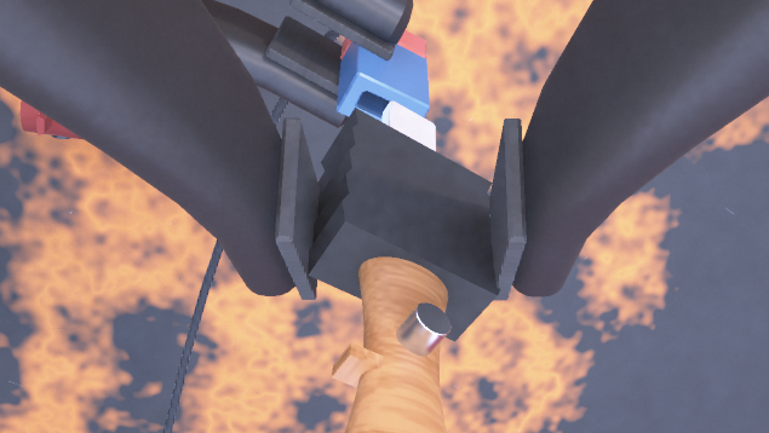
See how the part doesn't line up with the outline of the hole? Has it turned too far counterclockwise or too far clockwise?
clockwise
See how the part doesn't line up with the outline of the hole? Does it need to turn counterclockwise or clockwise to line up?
counterclockwise
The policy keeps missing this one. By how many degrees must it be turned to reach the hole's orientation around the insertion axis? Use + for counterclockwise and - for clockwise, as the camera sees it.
3°
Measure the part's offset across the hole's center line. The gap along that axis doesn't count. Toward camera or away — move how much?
6.1 mm away from the camera.
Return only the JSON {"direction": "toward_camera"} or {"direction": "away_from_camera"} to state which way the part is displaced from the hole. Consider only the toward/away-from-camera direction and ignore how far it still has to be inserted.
{"direction": "toward_camera"}
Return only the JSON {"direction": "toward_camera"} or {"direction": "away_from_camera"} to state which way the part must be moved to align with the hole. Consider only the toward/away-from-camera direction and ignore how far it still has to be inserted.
{"direction": "away_from_camera"}
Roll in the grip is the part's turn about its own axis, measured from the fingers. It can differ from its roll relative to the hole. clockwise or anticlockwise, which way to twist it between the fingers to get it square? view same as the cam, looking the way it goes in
anticlockwise
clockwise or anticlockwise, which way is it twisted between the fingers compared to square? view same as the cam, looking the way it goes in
clockwise
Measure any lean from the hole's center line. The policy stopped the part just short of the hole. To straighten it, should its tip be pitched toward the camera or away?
Its tip should be pitched toward the camera.
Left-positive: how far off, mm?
-4.4 mm
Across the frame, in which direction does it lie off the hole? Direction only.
right
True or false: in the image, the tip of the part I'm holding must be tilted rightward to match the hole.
False
